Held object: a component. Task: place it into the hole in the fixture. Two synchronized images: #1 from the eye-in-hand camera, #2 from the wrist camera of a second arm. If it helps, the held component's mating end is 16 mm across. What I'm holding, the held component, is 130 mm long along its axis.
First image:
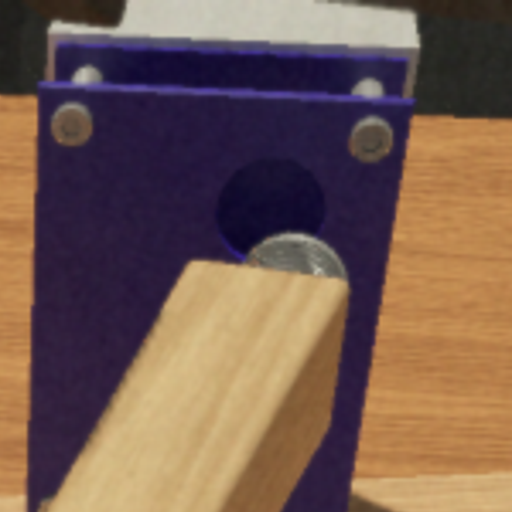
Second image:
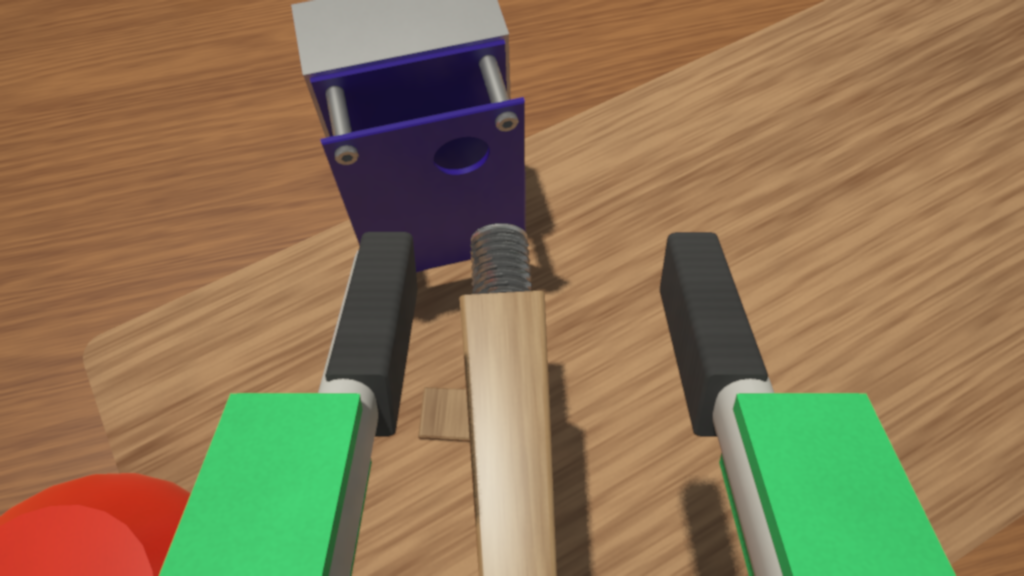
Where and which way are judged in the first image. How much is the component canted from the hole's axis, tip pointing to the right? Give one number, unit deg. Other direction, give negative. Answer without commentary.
11.0

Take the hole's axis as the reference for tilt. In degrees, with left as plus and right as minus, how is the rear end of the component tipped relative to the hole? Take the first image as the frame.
+11.0°
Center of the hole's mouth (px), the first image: [270, 212]
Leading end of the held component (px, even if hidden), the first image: [293, 287]
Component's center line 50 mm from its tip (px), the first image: [206, 438]
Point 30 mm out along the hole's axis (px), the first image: [265, 285]
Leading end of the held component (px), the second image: [499, 238]
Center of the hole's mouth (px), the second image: [461, 156]
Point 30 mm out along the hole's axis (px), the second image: [485, 242]
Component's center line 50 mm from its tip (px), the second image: [509, 415]
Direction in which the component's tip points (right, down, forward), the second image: [-0.05, -0.88, 0.46]
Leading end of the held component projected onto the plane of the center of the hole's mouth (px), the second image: [474, 153]
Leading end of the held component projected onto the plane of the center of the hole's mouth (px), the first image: [295, 215]
